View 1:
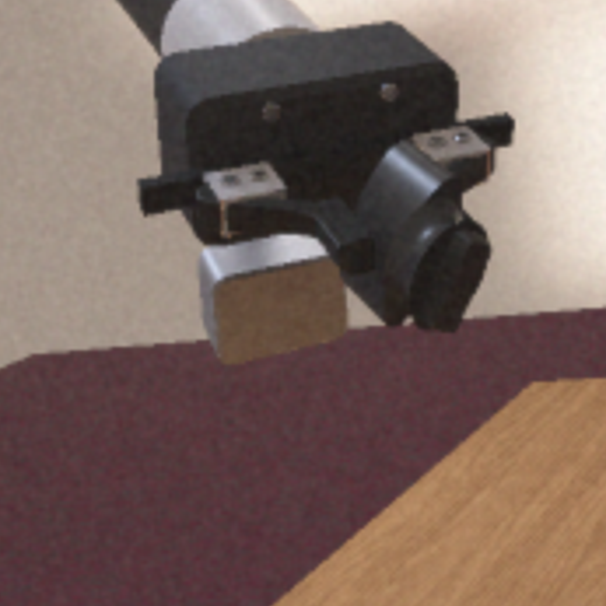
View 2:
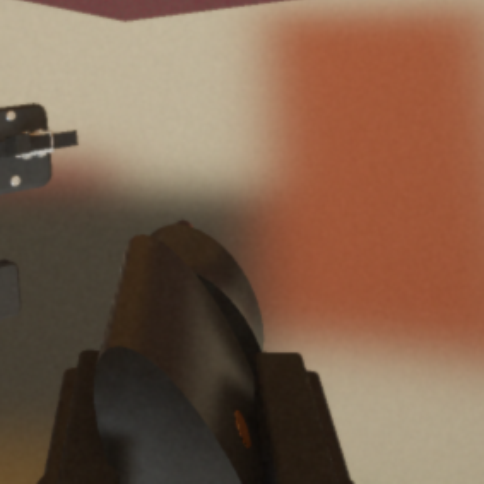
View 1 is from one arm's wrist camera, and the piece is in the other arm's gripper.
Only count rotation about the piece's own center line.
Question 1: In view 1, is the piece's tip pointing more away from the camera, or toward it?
Toward

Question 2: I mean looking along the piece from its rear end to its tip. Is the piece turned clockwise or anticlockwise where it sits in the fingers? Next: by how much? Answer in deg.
27° anticlockwise
